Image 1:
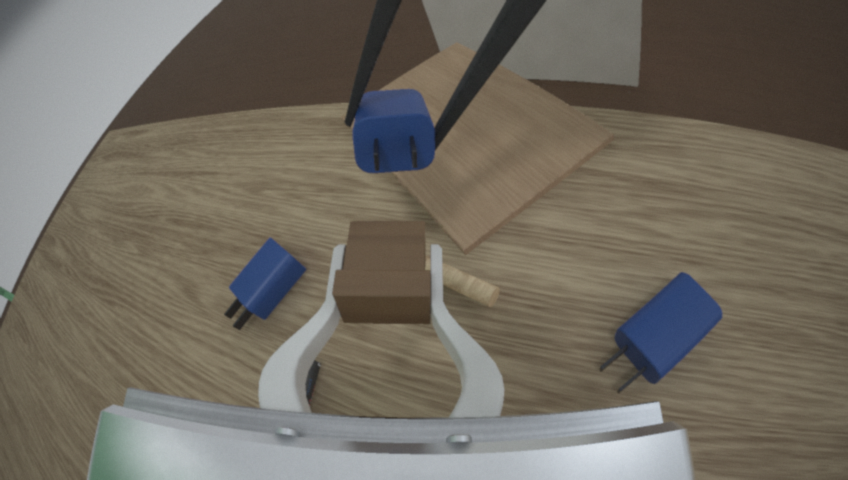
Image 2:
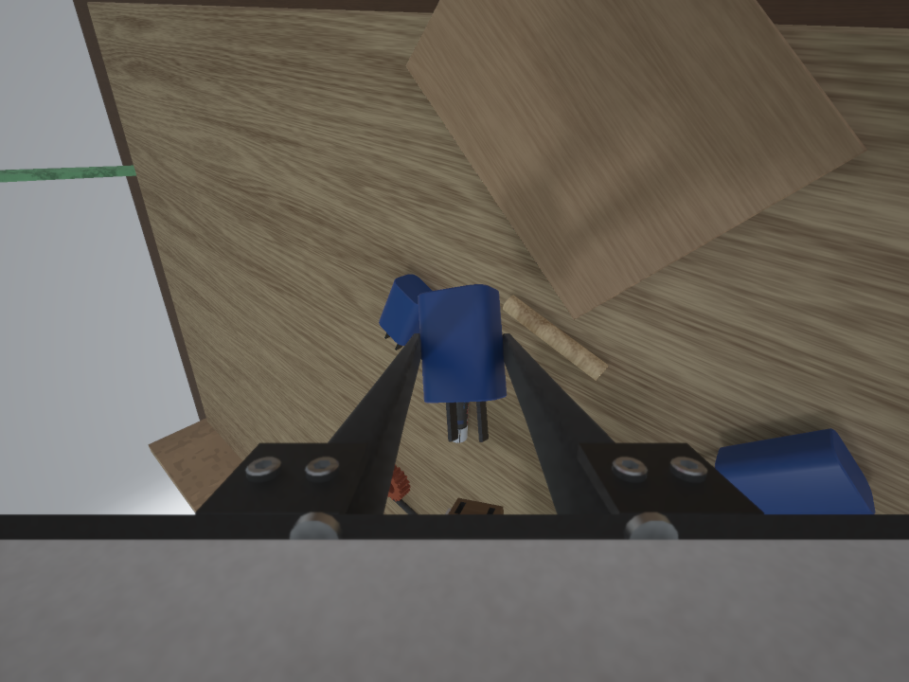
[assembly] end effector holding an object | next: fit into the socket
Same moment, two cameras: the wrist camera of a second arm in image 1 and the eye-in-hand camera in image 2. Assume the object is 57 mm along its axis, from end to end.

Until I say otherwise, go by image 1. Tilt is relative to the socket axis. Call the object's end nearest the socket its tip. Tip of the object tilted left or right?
Right
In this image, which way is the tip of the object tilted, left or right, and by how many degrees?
Right, 3.8 degrees
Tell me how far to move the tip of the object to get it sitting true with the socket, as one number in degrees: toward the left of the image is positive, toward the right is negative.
3.8°
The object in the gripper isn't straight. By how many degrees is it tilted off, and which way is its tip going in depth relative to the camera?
19.3°, tip toward the camera
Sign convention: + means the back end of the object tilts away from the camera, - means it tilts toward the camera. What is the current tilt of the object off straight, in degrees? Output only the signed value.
+19.3
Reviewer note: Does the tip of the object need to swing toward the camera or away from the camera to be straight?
The tip needs to swing 19.3° away from the camera.
